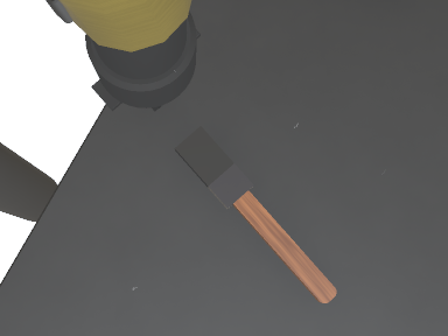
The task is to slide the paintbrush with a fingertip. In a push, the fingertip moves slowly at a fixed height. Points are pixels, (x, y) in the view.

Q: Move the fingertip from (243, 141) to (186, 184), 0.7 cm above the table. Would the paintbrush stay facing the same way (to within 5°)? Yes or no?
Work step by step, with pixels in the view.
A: In the view, it goes mostly left.
The center of mass is at (249, 207).
The push's line passes above the center of mass.
Pushing left, above the center of mass, turns it counterclockwise.
Answer: No
